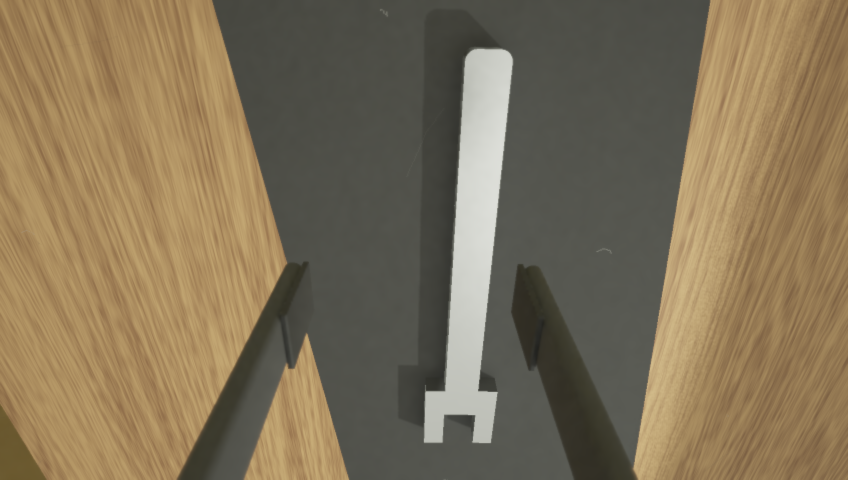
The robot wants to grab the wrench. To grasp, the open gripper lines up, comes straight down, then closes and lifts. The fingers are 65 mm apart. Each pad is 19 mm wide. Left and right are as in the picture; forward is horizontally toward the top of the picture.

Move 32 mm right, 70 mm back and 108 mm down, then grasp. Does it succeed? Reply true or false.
true

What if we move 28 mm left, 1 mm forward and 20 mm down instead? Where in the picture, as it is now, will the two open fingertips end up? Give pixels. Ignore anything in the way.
(246, 253) and (427, 255)

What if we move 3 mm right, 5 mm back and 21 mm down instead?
(333, 267) and (510, 269)
